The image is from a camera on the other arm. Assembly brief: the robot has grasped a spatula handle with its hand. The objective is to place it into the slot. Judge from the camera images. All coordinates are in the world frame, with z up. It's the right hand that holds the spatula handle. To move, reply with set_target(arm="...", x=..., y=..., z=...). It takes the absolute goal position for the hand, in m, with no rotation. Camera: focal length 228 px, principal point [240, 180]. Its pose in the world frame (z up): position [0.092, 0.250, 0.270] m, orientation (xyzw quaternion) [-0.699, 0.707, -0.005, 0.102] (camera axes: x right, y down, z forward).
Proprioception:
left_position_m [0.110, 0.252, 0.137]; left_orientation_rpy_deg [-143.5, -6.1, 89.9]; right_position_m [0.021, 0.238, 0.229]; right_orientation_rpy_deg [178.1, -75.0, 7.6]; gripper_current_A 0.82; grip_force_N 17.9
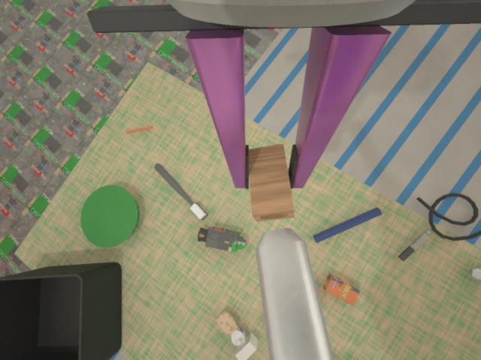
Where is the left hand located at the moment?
[0.110, 0.252, 0.137]
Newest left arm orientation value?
[-143.5, -6.1, 89.9]
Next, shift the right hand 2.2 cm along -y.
set_target(arm="right", x=0.021, y=0.216, z=0.229)
